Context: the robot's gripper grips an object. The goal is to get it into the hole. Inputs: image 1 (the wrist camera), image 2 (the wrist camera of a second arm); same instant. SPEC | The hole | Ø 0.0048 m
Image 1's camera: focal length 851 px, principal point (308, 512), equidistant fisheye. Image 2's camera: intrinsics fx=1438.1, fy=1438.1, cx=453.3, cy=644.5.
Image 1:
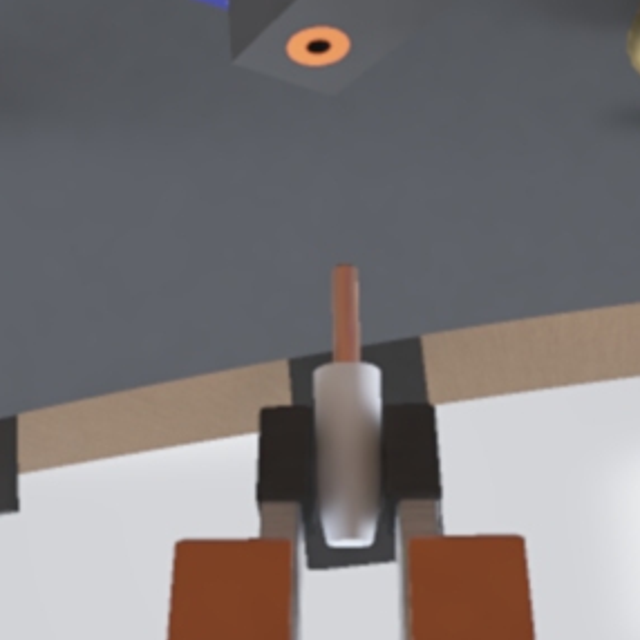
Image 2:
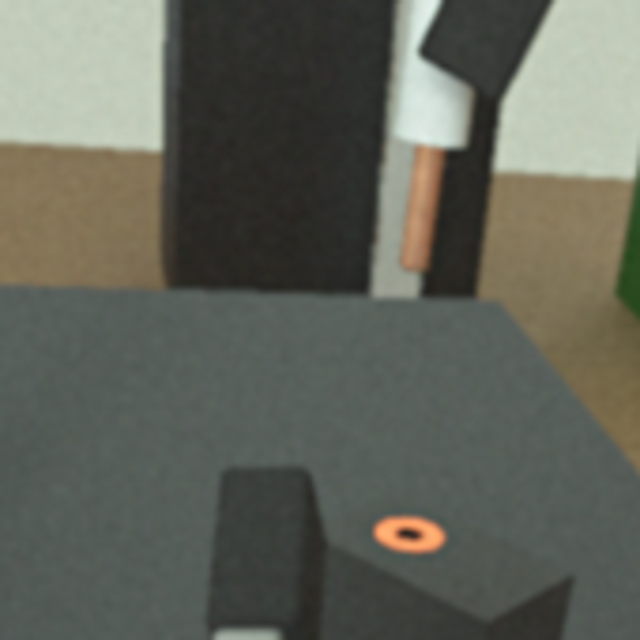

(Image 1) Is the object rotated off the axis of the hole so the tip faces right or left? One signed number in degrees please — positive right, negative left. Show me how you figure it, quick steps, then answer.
Tip at (344, 267)
30 mm back along its center line: (348, 448)
If it were straight, that would be at (364, 449)
The difference has a component of 15.7 px left
At about 6.63 px/mm, that's 15.7 / 6.63 = 2.4 mm
Its rear end leans asin(2.4 / 30) = 5° that way, so its tip points right
Final answer: 5
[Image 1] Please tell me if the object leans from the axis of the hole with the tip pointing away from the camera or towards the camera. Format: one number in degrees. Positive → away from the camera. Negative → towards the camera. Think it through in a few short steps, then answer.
Tip at (344, 267)
30 mm back along its center line: (348, 448)
If it were straight, that would be at (364, 449)
The difference has a component of 1.6 px towards the camera
At about 1.31 px/mm, that's 1.6 / 1.31 = 1.2 mm
Its rear end leans asin(1.2 / 30) = 2° that way, so its tip points away from the camera
Final answer: 2
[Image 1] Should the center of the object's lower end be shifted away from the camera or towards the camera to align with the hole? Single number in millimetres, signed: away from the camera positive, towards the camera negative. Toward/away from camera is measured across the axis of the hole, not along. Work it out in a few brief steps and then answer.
Image 1: tip at (344, 267), hole at (318, 46)
Image 2: tip at (412, 269), hole at (409, 534)
Let g be the gap along the axis, d the offset away from image 1's camera, and s the offset to the right in image 1
s ≈ -0.1 mm
In image 1 it looks 35.7 mm out along the axis: 0.78 g + 0.62 d = 35.7
In image 2 it looks -4.1 mm across the axis (right is positive): -1.0 d + 0.06 s = -4.1
Solving: g = 42.5 mm, d = 4.1 mm
Final answer: -4.1
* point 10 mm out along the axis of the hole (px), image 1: (323, 90)
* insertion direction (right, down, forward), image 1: [-0.09, -0.99, 0.13]
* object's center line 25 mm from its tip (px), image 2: (438, 86)
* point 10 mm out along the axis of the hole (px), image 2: (416, 477)
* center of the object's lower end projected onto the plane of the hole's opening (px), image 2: (384, 531)
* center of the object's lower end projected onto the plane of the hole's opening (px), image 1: (319, 60)
